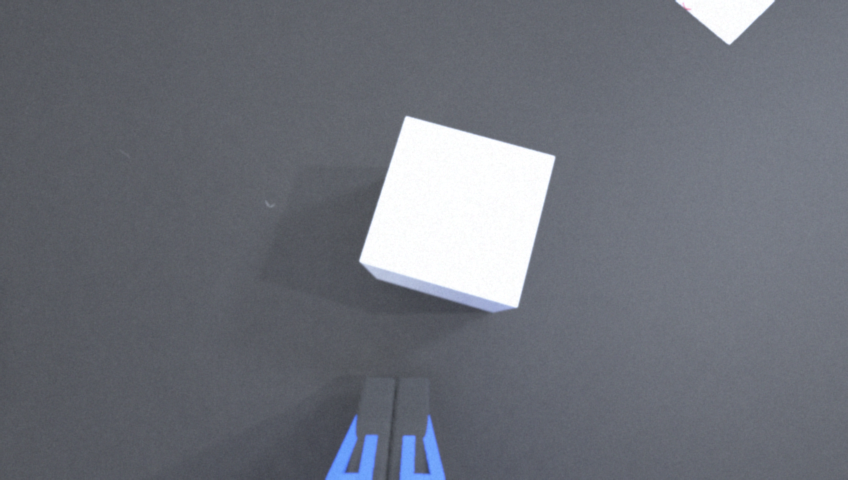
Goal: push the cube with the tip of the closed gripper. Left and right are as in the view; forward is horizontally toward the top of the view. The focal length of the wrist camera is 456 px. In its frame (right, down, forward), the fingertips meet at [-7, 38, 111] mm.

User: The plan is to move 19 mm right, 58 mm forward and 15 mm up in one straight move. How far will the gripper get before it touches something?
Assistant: About 22 mm
